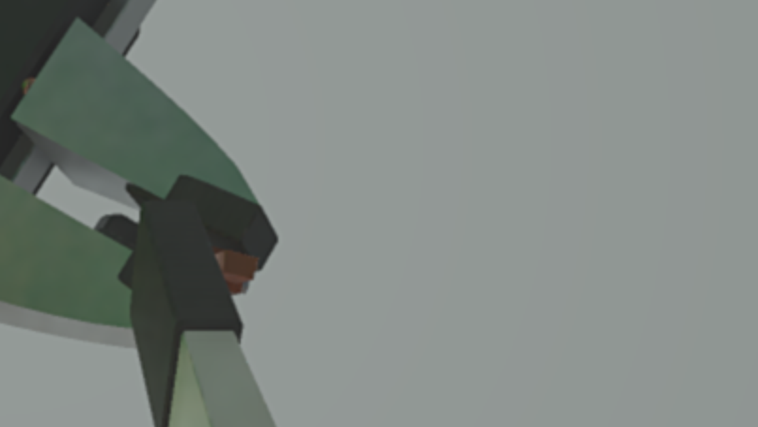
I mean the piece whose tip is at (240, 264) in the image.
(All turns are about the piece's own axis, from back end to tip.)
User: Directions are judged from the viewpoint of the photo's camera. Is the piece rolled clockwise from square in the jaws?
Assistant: no

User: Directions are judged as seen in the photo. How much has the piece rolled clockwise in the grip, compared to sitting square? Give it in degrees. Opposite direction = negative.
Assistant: -18

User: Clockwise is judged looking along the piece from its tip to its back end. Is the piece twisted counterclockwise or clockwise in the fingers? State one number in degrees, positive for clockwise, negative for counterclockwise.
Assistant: -18
